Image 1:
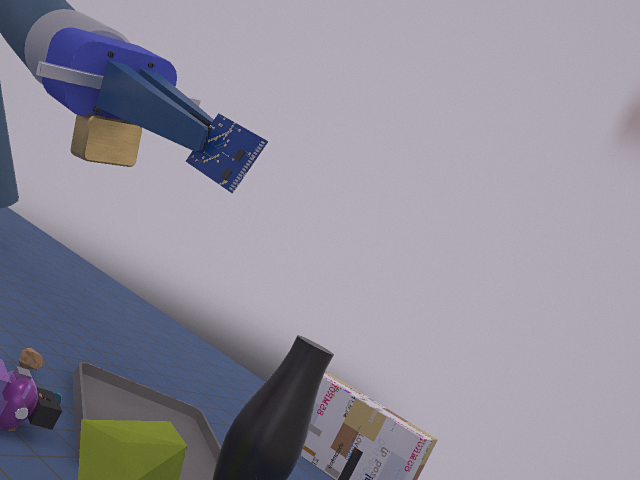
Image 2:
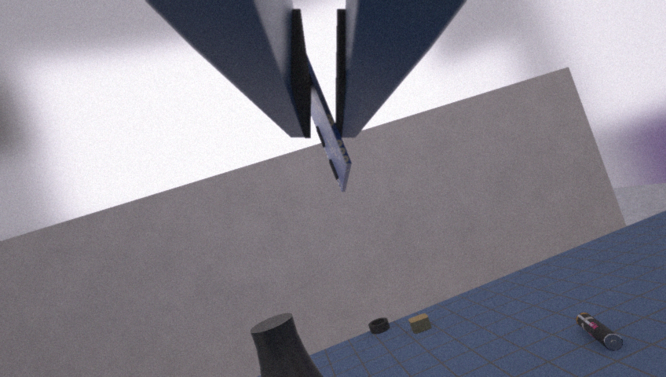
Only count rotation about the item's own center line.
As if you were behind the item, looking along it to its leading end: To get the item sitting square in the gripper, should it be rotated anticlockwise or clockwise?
clockwise
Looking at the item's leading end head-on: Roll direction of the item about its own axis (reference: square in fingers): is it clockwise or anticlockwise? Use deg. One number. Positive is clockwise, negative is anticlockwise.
+22
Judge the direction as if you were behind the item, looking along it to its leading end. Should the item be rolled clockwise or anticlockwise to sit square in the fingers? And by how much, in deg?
clockwise, 22 degrees
